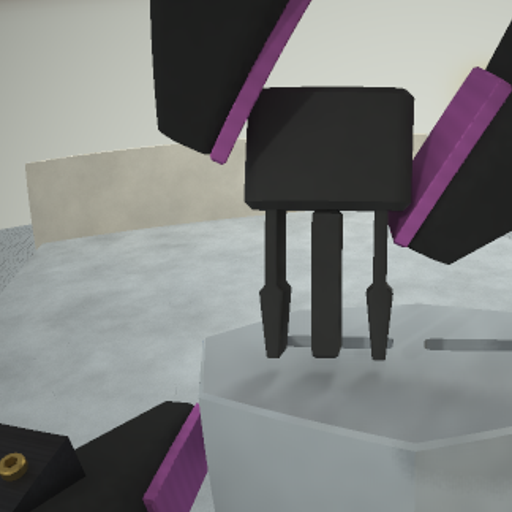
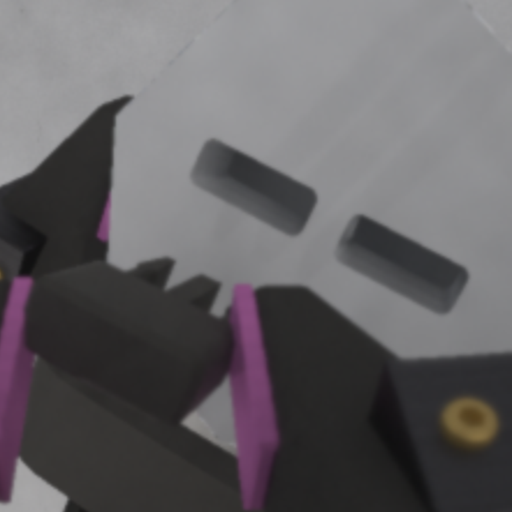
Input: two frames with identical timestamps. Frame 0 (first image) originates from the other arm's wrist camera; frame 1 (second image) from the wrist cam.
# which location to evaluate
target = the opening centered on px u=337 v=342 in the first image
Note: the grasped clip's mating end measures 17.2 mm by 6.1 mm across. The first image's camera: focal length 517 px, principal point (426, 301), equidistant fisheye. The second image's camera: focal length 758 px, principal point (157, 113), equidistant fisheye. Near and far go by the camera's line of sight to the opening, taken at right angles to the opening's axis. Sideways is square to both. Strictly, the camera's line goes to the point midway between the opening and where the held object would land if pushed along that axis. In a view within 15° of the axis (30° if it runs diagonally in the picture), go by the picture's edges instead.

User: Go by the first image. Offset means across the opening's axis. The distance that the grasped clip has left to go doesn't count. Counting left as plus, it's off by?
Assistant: 1 mm
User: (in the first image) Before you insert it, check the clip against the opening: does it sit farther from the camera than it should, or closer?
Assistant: Closer
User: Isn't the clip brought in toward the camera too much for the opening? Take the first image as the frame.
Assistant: Yes
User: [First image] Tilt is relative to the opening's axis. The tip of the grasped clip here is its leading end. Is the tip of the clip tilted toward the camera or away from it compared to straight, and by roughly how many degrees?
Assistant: Toward the camera, 2°
